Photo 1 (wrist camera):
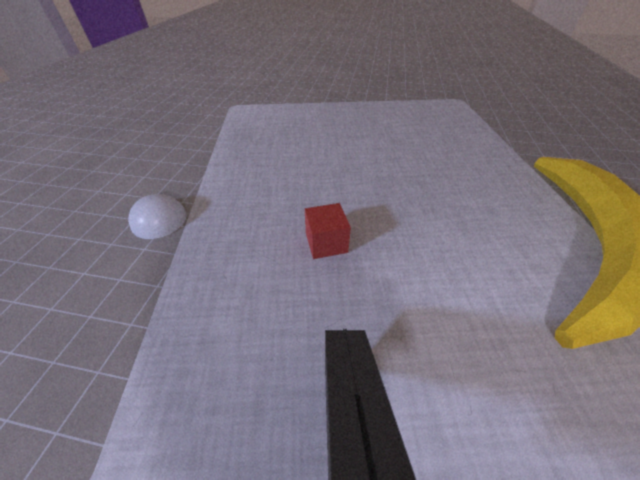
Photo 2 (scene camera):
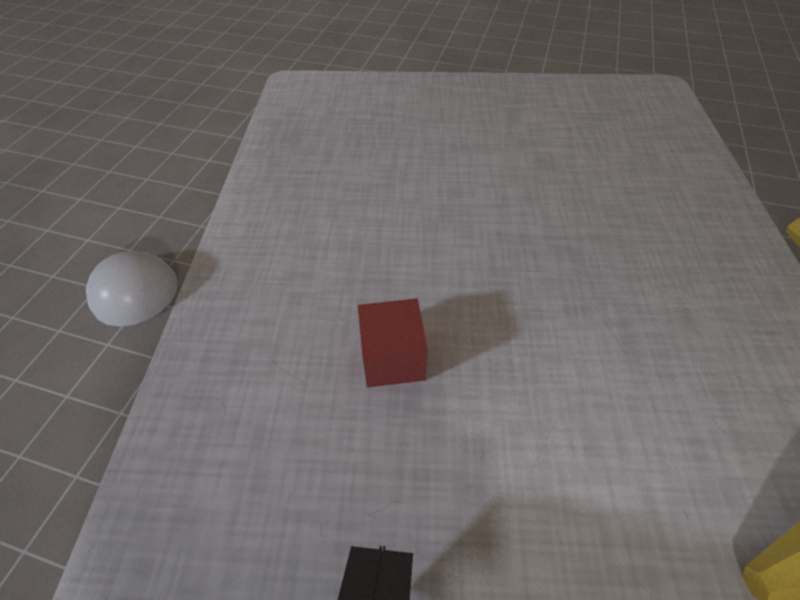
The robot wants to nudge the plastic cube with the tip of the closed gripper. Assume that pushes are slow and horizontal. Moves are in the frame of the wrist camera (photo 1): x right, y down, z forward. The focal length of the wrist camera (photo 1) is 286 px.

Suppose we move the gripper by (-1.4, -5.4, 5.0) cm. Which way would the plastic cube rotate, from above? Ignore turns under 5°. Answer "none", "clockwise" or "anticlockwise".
clockwise

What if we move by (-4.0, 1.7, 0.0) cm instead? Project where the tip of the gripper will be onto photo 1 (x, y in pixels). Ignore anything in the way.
(249, 394)

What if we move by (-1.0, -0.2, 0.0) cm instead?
(321, 348)

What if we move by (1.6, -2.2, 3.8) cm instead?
(367, 286)

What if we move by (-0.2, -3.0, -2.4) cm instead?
(344, 293)

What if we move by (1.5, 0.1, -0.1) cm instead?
(380, 356)

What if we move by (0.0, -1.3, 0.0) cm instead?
(344, 322)
